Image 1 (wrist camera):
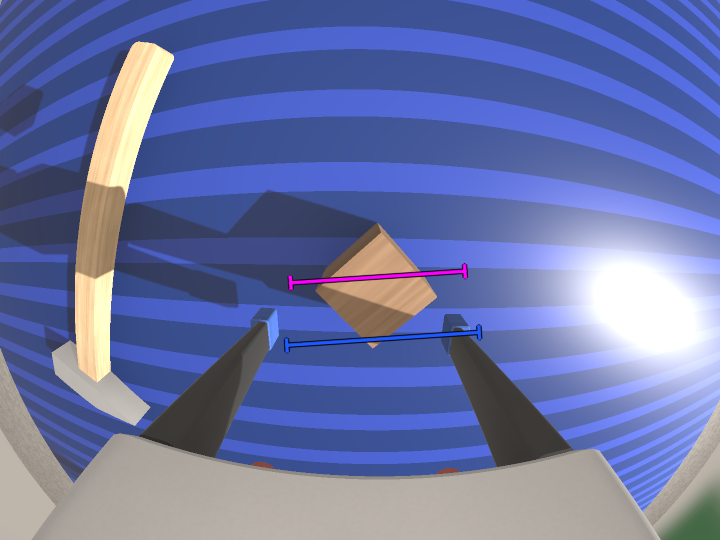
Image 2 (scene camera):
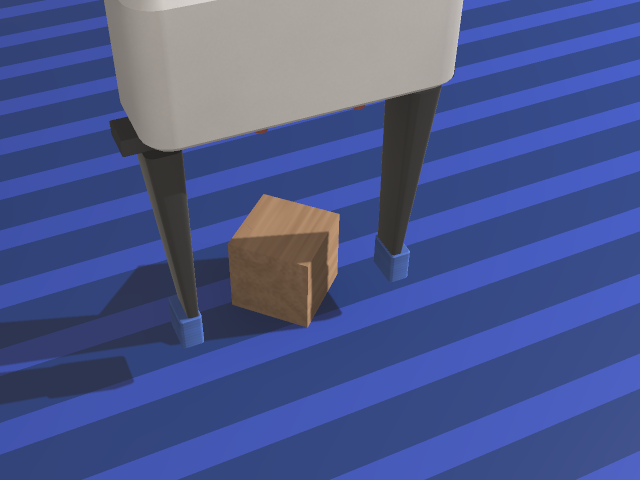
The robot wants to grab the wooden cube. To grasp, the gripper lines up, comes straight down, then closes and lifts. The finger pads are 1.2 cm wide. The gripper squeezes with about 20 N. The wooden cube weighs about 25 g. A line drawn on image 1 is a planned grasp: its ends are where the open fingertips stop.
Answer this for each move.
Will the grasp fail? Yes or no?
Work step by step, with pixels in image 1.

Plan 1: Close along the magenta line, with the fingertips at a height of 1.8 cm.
Open fingertips: (290, 282) and (464, 271)
Way in: clear.
The fingers overlap it by 1.6 cm from their tips.
Width at the pads: 4.8 cm
Once gripped, the pads press on it head-on.
Weight: about 25 g
Center of mass: (375, 281), 0.3 cm horizontally from the middle of where it's gripped
The pads can hold that.
Answer: No
